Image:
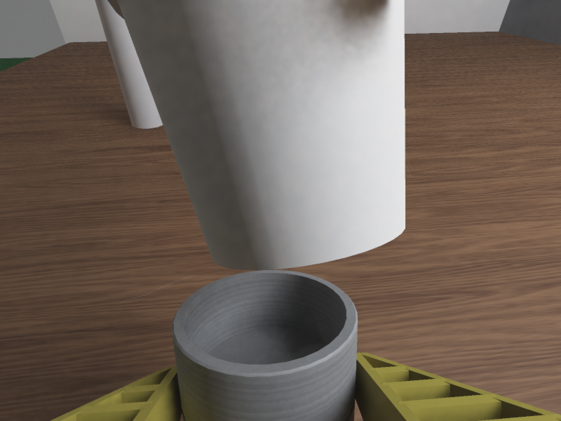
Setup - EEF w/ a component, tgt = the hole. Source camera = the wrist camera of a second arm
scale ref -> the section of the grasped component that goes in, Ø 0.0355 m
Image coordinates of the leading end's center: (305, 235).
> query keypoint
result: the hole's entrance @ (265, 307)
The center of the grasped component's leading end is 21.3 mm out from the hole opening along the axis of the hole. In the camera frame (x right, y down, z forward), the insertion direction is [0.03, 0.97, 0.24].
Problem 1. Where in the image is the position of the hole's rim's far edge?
(268, 272)
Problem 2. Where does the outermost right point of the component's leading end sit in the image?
(398, 218)
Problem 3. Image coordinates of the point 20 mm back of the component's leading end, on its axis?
(286, 129)
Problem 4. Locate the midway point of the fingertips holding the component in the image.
(267, 40)
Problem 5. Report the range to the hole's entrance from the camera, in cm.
7.8 cm
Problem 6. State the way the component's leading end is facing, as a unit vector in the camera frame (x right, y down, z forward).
[0.19, 0.97, 0.13]
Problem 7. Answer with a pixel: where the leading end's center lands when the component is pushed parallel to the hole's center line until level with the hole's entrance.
(306, 334)
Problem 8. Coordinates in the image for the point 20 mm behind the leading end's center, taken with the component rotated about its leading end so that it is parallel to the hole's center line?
(304, 126)
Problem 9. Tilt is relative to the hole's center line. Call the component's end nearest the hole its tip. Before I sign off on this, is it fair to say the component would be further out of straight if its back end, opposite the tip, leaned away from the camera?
Yes
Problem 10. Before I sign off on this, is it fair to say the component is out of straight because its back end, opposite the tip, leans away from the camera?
Yes
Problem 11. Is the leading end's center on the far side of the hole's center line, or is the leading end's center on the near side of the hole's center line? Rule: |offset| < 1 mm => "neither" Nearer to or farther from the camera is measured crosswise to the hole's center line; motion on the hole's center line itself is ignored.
near side
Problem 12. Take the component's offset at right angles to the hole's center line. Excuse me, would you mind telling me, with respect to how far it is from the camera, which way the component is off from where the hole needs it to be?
Too near the camera
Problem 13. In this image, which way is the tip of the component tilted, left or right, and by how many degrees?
Right, 9 degrees
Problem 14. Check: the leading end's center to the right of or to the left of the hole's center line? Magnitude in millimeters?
9 mm right
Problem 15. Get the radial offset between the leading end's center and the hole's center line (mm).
14
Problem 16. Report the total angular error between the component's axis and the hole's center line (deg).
11
